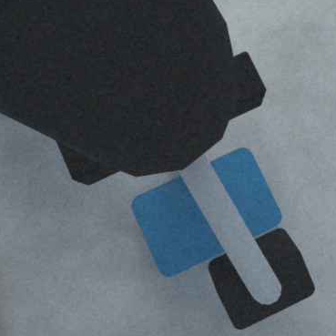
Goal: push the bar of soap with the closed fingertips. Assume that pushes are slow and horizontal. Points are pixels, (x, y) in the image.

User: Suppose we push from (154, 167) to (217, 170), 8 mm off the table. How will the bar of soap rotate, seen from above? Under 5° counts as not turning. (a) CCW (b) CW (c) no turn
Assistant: b

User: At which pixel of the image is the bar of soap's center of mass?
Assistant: (206, 211)

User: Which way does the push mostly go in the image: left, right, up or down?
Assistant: right
